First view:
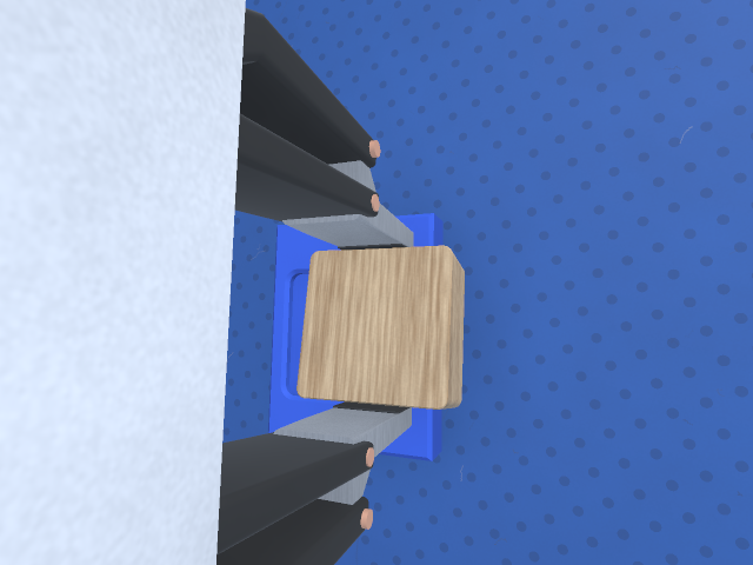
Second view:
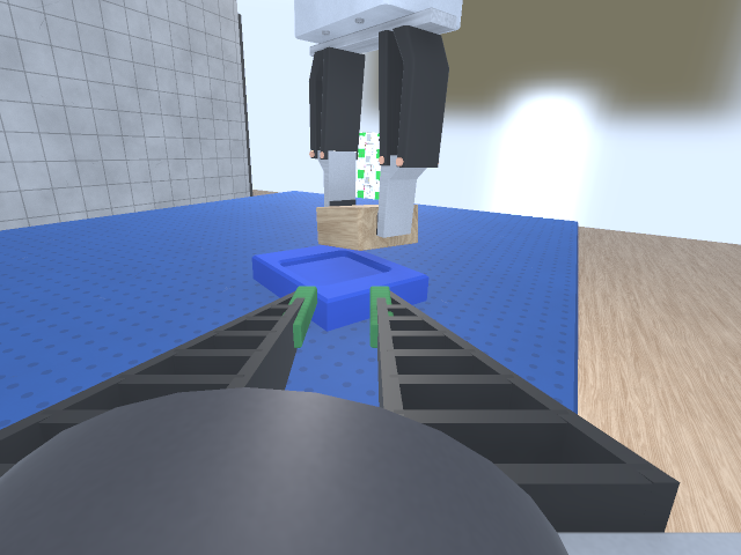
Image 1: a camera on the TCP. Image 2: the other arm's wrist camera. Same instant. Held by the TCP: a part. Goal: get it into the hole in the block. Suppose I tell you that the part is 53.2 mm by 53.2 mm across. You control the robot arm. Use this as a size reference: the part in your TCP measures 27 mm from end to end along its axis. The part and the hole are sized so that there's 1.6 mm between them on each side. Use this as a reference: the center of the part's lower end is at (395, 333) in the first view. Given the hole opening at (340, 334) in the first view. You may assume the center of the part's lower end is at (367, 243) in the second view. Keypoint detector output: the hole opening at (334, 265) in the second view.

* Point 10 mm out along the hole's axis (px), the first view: (329, 335)
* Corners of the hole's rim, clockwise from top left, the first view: (288, 273), (402, 269), (400, 405), (283, 395)
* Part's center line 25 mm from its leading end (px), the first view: (373, 323)
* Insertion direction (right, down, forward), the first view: [0.37, 0.10, 0.92]
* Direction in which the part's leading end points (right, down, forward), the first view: [0.34, 0.24, 0.91]
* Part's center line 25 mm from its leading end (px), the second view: (366, 208)
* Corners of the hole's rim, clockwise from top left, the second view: (277, 261), (344, 250), (392, 269), (320, 285)
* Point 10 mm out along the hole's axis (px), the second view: (334, 251)
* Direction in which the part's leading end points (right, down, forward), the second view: [0.03, 0.98, 0.21]
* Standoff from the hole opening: 11 mm
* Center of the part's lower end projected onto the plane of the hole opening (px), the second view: (367, 258)
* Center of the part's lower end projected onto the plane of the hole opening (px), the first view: (404, 332)

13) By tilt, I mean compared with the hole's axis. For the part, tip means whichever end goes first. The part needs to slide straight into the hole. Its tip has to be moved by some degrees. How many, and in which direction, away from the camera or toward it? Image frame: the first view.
2 degrees, toward the camera.

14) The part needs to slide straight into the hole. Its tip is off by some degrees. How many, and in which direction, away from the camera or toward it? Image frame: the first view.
2 degrees, away from the camera.

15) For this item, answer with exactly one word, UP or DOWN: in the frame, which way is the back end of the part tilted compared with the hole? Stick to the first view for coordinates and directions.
UP

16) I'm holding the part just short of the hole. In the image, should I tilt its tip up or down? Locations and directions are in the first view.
Up

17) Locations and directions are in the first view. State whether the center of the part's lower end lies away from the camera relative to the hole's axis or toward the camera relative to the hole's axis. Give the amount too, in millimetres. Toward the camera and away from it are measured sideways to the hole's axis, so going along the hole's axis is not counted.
Toward, 30 mm

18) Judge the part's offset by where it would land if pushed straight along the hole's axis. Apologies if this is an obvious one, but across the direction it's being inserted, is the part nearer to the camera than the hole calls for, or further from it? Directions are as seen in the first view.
nearer
